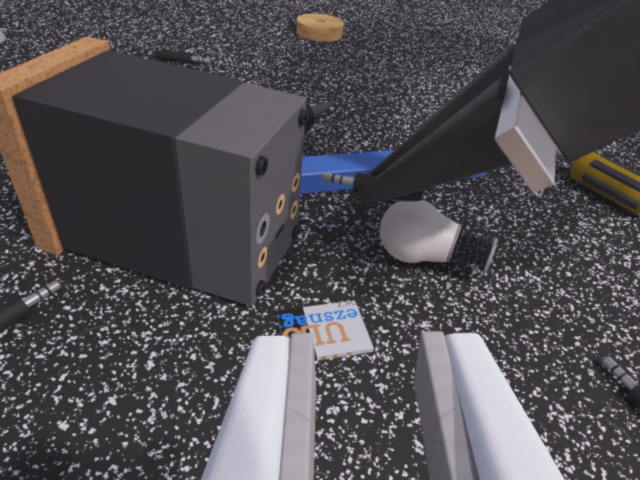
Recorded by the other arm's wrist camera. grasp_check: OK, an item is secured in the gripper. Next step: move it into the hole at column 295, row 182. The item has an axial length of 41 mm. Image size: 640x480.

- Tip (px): (323, 176)
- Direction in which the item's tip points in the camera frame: [-0.94, -0.21, 0.28]
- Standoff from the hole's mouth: 9.8 mm
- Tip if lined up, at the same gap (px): (318, 188)
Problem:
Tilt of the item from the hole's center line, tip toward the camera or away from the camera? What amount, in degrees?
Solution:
Away, 5 degrees
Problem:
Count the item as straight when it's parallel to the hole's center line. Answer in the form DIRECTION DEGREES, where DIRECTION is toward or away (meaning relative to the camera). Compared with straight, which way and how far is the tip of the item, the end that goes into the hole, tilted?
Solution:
away 5
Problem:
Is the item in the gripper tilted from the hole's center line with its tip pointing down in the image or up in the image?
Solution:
Down
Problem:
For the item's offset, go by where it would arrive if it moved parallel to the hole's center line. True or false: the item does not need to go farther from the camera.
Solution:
True
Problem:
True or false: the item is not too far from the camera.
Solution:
False
